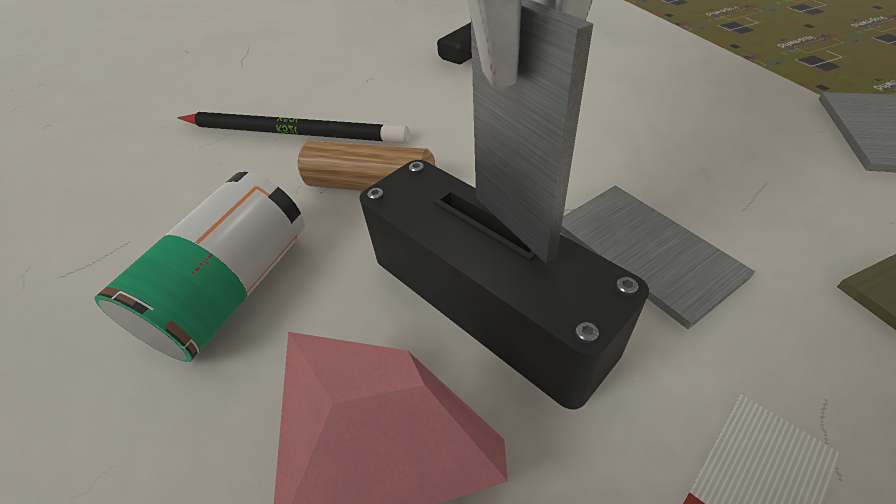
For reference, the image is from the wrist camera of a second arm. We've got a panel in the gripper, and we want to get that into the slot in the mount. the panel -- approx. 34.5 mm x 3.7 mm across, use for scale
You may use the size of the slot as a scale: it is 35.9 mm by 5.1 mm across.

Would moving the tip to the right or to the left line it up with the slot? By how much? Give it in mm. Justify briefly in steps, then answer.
Tip at (513, 226), slot at (486, 220)
Gap along the axis ≈ 1.4 mm
Pushed straight in, it lands at (513, 229)
Its miss has a component of 26.4 px to the right
Scale that way ≈ 3.32 px/mm
Offset = 26.4 / 3.32 = 8.0 mm
Answer: Left, 8.0 mm

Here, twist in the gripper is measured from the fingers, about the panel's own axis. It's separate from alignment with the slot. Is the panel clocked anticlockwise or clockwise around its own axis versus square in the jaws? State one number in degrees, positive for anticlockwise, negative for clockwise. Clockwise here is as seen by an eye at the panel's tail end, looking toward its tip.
18

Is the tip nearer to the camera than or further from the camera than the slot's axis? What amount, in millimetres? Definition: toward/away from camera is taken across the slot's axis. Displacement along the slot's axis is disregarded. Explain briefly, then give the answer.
Tip at (513, 226), slot at (486, 220)
Gap along the axis ≈ 1.4 mm
Pushed straight in, it lands at (513, 229)
Its miss has a component of 9.0 px nearer to the camera
Scale that way ≈ 2.3 px/mm
Offset = 9.0 / 2.3 = 3.9 mm
Answer: Nearer, 3.9 mm

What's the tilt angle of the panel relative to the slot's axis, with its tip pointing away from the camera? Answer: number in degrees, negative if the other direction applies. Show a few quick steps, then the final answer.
If it were straight, the panel would be seen about 46° from end-on
It's seen about 47° from end-on
Its tail end leans 47 - 46 = 1° further from the camera, so its tip points nearer to the camera
Answer: -1

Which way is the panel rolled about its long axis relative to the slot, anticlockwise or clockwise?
Clockwise

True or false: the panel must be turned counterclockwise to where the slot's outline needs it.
True

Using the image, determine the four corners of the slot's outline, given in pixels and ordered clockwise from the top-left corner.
(439, 199), (450, 191), (539, 242), (528, 252)

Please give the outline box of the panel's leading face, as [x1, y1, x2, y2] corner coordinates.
[476, 194, 556, 264]

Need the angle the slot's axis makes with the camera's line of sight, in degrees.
47°

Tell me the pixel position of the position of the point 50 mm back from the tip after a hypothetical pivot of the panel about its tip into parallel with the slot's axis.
(522, 58)

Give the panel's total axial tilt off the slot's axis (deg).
1°
